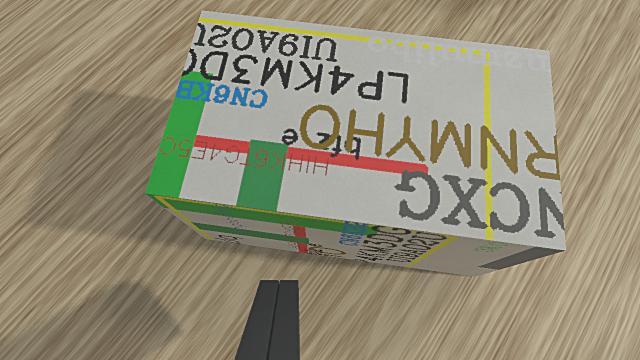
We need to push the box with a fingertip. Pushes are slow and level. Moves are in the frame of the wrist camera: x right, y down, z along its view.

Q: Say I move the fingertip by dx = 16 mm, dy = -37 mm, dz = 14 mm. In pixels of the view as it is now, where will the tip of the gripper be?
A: (336, 181)

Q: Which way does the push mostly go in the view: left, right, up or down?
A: up

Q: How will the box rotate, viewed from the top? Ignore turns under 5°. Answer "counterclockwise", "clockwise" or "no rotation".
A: no rotation
